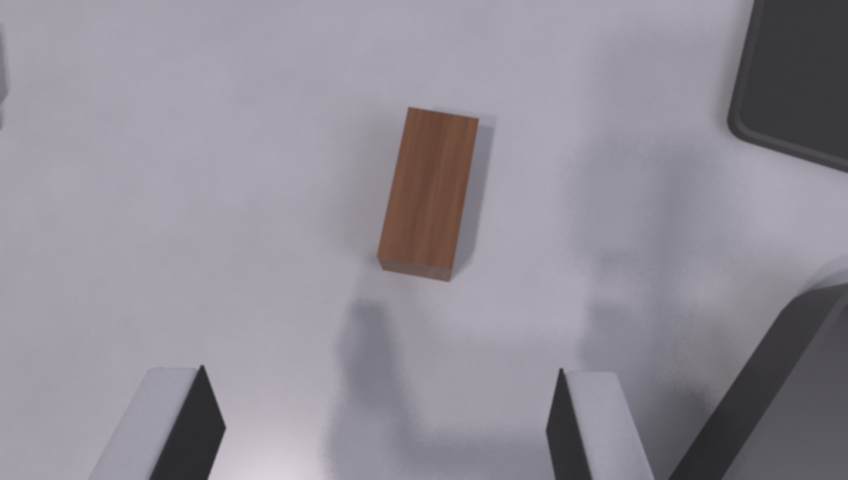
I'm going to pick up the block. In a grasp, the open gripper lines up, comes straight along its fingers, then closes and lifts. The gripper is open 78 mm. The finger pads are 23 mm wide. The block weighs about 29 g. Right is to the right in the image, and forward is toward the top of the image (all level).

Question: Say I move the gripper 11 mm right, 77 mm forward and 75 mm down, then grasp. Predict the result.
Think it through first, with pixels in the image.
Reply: Open fingertips: [333, 191] and [525, 192]
Their height above the table: 15 mm
Way in: clear.
The fingers overlap it by 34 mm from their tips.
Width at the pads: 32 mm
Once gripped, the pads press on it head-on.
Weight: about 29 g
Center of mass: [429, 196]
The pads can hold that.
Answer: It's held firmly, and lifts cleanly.

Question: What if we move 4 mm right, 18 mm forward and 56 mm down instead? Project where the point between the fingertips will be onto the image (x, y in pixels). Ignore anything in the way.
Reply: [408, 337]

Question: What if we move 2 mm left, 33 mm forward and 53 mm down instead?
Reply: [390, 291]

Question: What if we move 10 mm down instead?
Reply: [386, 397]

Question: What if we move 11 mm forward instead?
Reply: [384, 348]

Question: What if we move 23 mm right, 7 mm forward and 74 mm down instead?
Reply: [460, 369]
